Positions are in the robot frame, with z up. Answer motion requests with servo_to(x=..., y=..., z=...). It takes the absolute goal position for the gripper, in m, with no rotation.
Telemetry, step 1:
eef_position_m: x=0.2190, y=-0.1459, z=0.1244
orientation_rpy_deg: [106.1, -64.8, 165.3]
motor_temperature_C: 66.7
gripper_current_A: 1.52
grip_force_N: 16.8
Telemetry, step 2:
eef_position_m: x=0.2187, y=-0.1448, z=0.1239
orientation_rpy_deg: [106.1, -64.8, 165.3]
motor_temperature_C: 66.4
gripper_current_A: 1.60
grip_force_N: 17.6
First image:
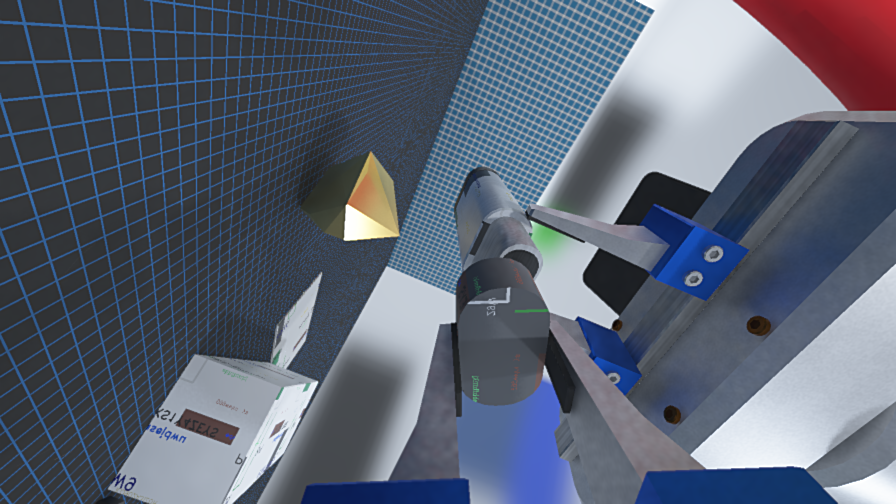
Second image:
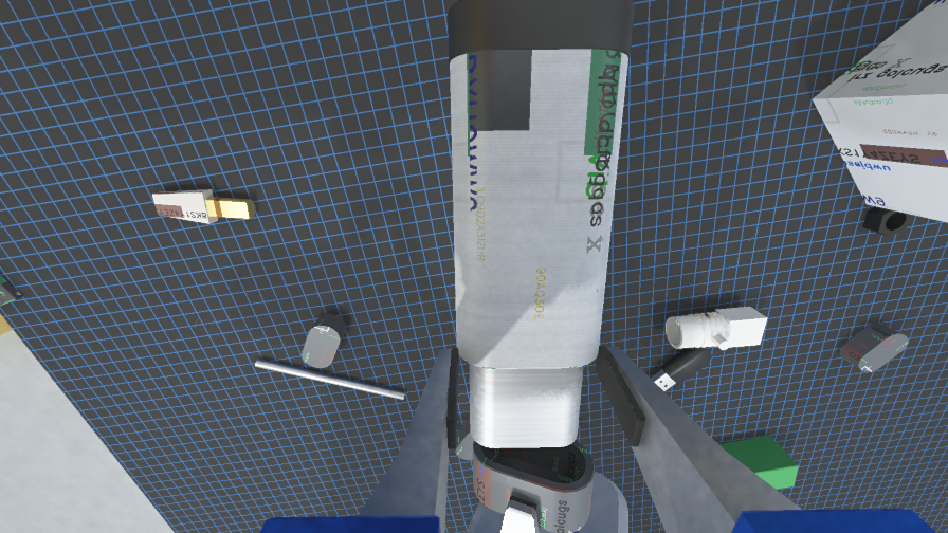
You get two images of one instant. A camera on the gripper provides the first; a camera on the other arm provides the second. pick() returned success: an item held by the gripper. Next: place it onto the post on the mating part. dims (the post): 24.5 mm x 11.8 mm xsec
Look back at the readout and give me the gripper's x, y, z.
x=0.2187, y=-0.1448, z=0.1239
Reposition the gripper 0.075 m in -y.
servo_to(x=0.2187, y=-0.2198, z=0.1239)
